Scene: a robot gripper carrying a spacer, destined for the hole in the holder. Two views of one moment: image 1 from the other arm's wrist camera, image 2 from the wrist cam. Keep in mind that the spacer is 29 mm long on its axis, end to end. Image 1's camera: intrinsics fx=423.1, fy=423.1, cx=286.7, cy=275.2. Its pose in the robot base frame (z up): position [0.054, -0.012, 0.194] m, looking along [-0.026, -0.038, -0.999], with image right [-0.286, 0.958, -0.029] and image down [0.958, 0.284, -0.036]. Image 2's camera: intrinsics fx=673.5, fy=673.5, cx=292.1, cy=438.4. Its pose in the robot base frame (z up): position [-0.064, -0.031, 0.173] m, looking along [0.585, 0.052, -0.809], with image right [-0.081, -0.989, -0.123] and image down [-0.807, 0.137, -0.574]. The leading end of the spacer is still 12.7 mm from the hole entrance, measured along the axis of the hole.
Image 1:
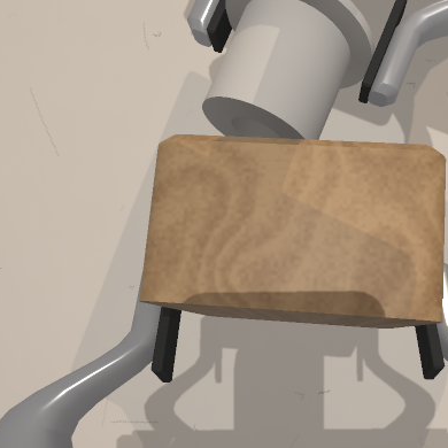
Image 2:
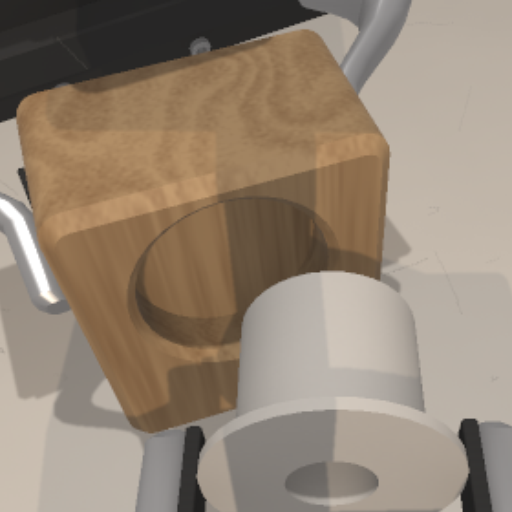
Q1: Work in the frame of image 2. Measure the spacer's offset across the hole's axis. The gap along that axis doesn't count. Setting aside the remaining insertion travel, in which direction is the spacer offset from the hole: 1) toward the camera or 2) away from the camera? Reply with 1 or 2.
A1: 2

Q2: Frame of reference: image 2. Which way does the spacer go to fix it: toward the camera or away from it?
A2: Toward the camera, 5.4 mm.

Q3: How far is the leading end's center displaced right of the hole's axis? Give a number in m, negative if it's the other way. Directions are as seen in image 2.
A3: 0.0115

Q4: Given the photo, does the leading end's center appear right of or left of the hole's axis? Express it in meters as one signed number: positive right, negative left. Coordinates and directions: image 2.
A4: 0.0115

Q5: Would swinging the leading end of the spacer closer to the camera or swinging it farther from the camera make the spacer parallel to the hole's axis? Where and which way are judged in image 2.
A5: closer

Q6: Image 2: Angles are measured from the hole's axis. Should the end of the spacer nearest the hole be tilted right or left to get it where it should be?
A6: left
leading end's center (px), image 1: [257, 133]
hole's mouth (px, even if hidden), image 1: [302, 179]
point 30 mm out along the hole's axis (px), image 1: [310, 64]
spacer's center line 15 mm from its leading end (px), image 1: [279, 81]
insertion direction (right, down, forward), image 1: [-0.07, 0.99, -0.14]
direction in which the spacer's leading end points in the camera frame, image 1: [-0.38, 0.92, -0.09]
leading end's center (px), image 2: [327, 334]
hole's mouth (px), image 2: [237, 289]
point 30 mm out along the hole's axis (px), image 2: [289, 426]
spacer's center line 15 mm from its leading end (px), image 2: [329, 406]
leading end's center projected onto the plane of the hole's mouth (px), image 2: [304, 283]
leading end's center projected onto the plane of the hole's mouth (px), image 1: [253, 181]
